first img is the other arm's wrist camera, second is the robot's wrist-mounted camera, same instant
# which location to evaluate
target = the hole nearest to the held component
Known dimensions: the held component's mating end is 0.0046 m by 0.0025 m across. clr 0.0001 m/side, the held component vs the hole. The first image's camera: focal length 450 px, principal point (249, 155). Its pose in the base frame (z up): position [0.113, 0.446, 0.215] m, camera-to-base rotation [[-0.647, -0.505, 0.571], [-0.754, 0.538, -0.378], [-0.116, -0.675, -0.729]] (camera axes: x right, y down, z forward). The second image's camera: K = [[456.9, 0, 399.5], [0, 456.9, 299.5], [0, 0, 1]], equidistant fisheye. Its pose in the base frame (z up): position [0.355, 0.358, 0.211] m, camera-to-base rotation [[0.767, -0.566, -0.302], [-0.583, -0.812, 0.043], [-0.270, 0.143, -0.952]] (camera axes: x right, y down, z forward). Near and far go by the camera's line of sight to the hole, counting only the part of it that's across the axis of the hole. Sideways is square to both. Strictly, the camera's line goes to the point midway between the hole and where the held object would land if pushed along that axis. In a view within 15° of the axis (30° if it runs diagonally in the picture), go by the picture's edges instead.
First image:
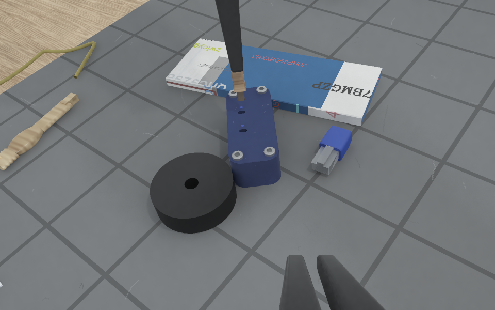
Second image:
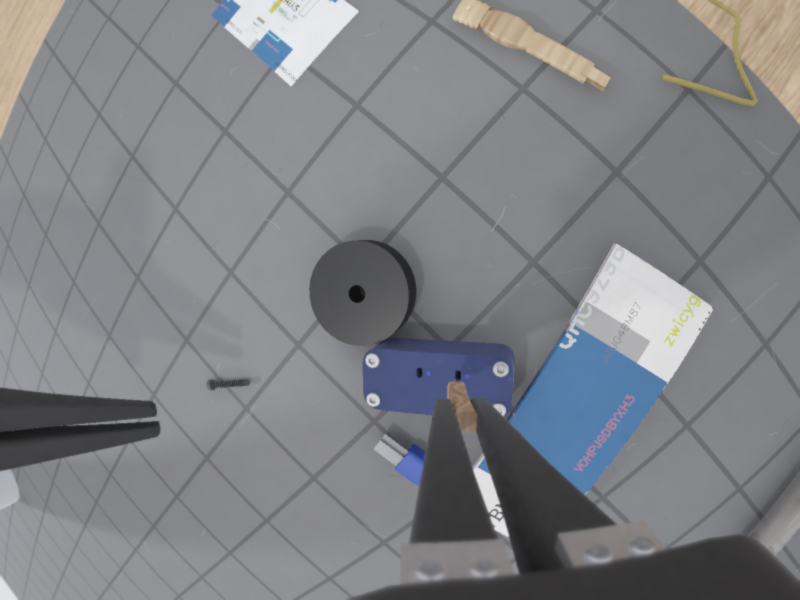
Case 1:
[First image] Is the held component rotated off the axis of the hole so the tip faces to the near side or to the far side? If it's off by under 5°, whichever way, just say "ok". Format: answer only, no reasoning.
Near side

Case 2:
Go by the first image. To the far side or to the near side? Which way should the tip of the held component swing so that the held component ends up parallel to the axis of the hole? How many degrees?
Far side, 15°
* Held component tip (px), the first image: (241, 100)
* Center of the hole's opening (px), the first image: (241, 112)
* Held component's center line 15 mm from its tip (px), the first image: (238, 77)
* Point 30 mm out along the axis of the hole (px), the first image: (235, 74)
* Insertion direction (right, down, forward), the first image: [0.12, 0.67, 0.73]
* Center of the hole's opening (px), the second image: (458, 375)
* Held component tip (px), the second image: (454, 385)
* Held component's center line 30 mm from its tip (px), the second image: (463, 413)
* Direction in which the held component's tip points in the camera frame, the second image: [0.00, -0.15, 0.99]
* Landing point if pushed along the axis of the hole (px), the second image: (457, 377)
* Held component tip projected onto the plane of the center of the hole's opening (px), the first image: (243, 112)
